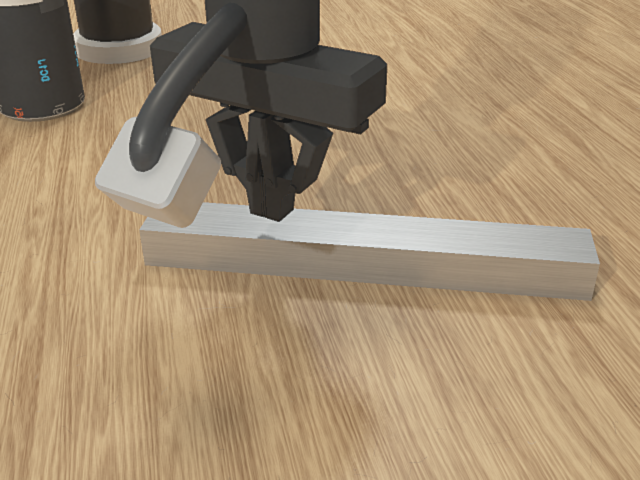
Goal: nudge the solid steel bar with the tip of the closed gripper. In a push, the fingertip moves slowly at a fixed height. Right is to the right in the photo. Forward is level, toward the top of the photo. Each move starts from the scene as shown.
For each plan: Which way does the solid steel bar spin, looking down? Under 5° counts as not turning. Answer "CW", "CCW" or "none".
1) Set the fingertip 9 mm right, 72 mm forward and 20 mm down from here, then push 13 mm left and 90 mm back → CCW
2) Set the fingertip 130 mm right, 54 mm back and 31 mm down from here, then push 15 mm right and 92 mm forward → CCW
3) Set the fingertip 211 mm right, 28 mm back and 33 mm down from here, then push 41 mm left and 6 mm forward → none
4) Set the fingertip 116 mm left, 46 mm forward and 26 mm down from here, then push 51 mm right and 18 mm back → none
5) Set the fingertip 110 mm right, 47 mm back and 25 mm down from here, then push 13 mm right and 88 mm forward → CCW
